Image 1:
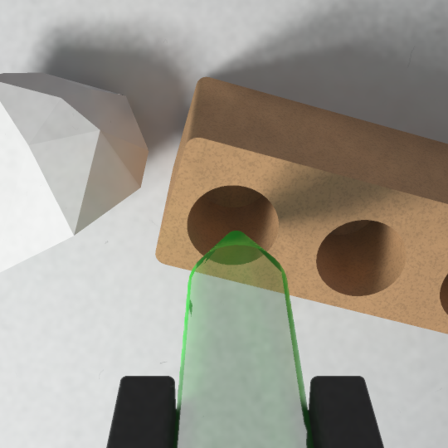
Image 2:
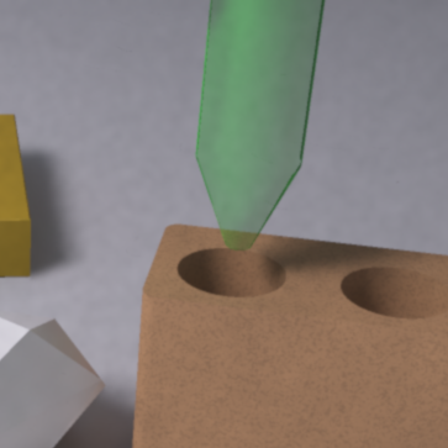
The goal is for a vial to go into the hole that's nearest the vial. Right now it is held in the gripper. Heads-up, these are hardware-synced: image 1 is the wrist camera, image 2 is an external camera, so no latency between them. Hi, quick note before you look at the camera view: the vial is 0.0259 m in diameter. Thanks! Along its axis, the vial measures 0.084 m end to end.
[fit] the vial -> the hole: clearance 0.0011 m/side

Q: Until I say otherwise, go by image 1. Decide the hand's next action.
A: Move the vial 0.9 mm left. Then guide it straight in.
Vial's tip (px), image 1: (236, 240)
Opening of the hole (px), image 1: (232, 226)
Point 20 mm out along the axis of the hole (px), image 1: (232, 263)
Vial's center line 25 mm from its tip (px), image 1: (237, 291)
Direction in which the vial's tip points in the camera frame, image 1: [0.00, -0.39, 0.92]
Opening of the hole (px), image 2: (231, 271)
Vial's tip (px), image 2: (238, 245)
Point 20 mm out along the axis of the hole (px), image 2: (239, 199)
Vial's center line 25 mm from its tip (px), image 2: (249, 152)
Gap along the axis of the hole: 7.6 mm
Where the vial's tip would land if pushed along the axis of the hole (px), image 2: (235, 272)
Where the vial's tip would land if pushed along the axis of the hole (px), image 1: (235, 226)
